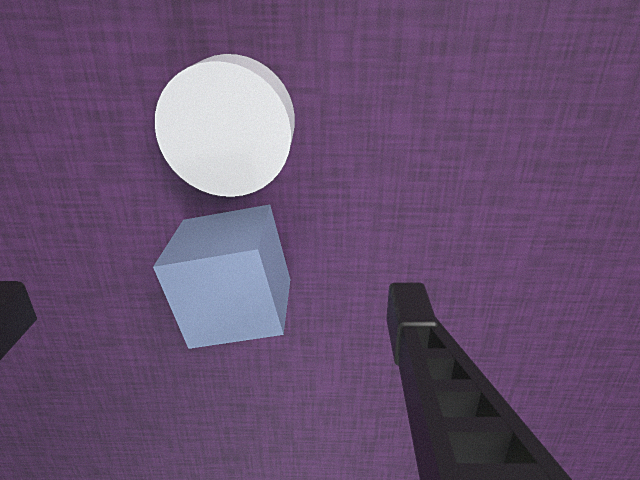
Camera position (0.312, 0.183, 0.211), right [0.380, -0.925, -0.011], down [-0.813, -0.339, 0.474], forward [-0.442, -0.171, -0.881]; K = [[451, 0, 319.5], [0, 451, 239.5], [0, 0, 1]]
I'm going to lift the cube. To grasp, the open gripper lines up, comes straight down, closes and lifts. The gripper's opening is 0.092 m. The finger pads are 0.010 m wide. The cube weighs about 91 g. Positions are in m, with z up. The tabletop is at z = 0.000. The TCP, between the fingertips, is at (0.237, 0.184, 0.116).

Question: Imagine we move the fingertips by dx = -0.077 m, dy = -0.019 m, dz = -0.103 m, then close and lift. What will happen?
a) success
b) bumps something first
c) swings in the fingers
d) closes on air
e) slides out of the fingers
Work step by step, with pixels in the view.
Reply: Open fingertips: (163, 307) and (332, 307)
Their height above the table: 0.013 m
Way in: clear.
The fingers overlap it by 0.033 m from their tips.
They meet a corner or a slope.
That's too steep for friction to hold.
Answer: e

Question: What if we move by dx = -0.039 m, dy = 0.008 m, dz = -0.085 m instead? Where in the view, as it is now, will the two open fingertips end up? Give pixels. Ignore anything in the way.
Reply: (112, 250) and (311, 251)

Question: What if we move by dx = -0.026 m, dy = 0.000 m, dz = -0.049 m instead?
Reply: (99, 275) and (341, 276)
